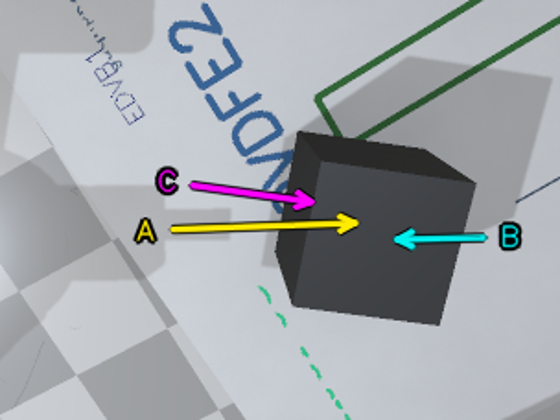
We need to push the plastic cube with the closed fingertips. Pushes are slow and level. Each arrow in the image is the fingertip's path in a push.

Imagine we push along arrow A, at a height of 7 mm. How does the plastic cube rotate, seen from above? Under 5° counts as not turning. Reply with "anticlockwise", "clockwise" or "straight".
anticlockwise
